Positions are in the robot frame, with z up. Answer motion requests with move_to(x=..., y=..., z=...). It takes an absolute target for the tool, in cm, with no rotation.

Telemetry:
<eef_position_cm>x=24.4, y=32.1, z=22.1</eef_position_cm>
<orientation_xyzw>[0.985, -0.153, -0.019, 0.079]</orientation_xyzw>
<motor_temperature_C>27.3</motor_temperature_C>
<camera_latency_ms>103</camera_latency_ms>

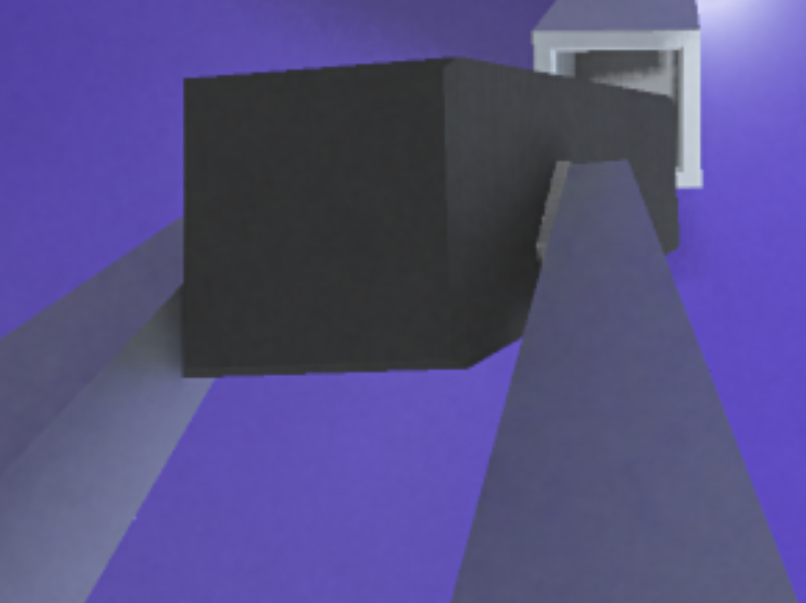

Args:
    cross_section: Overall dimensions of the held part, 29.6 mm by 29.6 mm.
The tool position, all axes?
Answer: x=24.4, y=32.1, z=22.1
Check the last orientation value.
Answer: [0.985, -0.153, -0.019, 0.079]
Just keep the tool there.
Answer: move_to(x=24.4, y=32.1, z=22.1)
